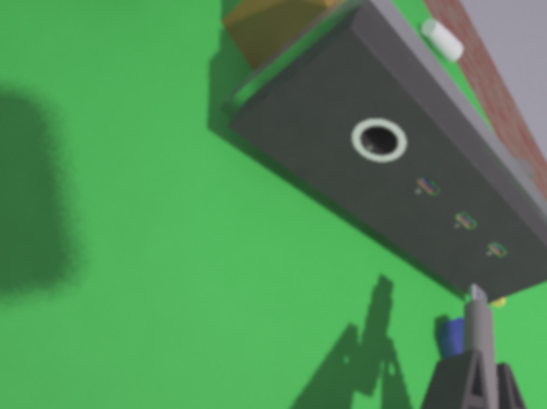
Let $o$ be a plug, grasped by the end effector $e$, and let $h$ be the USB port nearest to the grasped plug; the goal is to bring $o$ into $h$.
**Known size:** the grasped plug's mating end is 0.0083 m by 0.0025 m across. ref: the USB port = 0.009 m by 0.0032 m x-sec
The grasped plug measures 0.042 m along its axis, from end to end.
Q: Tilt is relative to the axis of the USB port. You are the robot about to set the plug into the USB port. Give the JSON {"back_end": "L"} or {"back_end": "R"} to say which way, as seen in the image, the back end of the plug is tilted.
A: {"back_end": "L"}
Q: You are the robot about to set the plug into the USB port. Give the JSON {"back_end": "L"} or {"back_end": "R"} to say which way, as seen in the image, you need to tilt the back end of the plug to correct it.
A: {"back_end": "R"}
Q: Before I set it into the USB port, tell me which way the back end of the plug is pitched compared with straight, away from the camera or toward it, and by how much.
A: Toward the camera by 5°
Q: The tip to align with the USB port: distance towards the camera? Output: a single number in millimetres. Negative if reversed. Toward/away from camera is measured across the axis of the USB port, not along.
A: +6.2
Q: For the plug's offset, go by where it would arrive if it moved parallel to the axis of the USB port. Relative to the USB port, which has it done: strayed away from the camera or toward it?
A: away
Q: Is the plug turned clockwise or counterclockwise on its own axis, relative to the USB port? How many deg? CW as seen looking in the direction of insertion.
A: Unclear from this view: probably between 12 degrees clockwise and 16 degrees counterclockwise. A closer look or another angle would help.
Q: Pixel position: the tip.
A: (477, 290)
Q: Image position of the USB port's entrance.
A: (466, 220)
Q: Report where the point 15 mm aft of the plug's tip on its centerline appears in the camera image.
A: (478, 330)
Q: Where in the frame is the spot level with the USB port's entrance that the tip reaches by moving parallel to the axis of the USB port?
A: (473, 230)
